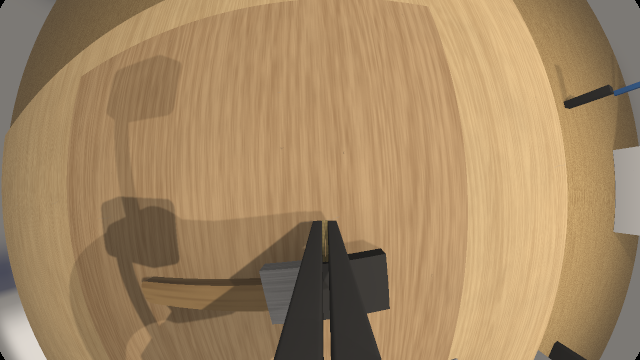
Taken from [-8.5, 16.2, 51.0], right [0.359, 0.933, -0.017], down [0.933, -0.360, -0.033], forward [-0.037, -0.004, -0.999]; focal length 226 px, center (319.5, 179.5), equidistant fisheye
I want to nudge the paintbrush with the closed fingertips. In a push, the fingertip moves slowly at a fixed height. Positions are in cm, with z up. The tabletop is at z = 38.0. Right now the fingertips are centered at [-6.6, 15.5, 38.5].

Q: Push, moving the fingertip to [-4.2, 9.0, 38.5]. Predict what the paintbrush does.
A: It slides along with almost no turn.

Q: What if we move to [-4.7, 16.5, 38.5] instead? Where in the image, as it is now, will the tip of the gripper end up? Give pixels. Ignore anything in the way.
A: [354, 247]
